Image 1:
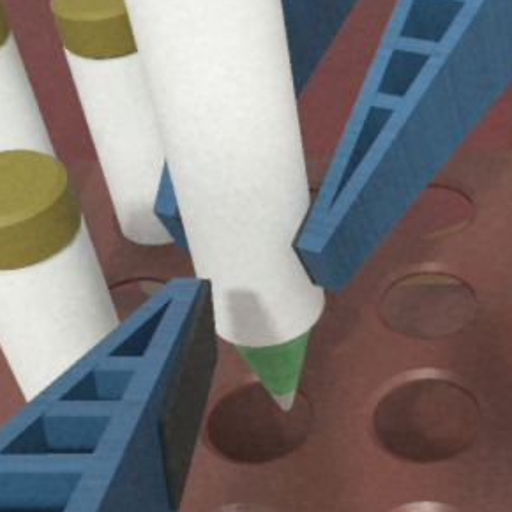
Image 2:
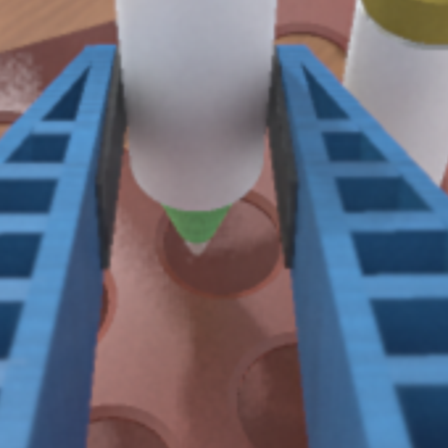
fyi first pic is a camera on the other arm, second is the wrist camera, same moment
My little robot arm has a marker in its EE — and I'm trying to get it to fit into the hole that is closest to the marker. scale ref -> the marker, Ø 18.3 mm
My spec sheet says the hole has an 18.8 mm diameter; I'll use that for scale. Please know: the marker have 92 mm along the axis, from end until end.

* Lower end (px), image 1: (286, 406)
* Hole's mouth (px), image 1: (259, 416)
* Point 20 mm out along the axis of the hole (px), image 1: (240, 334)
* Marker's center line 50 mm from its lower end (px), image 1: (238, 168)
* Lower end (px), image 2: (197, 249)
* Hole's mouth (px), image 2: (222, 238)
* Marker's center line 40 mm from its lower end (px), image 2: (196, 78)
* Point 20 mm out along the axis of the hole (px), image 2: (224, 163)
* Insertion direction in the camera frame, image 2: [-0.01, 0.65, 0.76]
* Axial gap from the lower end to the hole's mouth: 1 mm
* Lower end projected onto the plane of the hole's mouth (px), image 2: (197, 253)
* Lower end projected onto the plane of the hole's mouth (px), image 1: (287, 411)

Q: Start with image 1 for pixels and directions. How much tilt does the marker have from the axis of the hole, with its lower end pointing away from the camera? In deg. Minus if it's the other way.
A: 0

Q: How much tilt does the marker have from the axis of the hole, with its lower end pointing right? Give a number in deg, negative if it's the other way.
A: 0

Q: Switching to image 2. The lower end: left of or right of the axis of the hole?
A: Left

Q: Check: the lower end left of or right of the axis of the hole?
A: Left
